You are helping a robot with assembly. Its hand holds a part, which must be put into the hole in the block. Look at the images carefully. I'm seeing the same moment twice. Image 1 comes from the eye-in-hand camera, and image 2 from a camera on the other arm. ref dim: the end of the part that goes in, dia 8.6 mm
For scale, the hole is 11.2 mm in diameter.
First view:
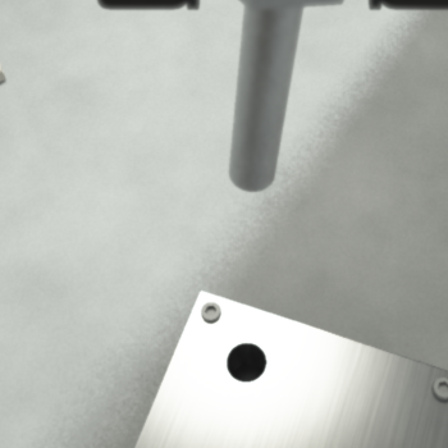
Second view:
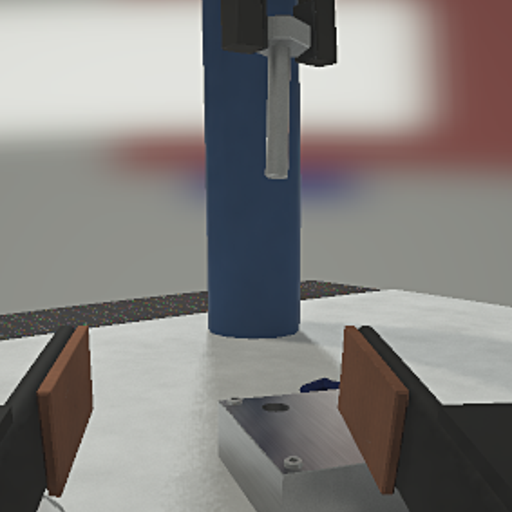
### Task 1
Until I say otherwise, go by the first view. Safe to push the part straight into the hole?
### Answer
Not yet. Tilt the part's back end 6 deg to the left and 3 deg nearer to the camera, pivoting on its leading end. Shift the part 5 mm to the left and 5 mm nearer to the camera. Then guide it straight in.
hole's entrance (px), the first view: (246, 362)
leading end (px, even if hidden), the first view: (251, 174)
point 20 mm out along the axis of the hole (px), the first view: (243, 335)
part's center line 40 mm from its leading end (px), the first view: (271, 22)
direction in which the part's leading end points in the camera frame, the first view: [-0.10, 0.62, 0.78]
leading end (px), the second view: (276, 177)
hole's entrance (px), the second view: (275, 407)
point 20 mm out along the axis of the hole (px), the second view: (276, 358)
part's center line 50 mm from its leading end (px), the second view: (279, 55)
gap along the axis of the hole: 89 mm
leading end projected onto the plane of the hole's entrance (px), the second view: (275, 402)
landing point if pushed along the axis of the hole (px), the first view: (261, 344)
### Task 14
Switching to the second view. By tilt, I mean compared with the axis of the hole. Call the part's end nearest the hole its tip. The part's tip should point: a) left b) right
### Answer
b
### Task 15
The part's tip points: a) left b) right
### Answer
a
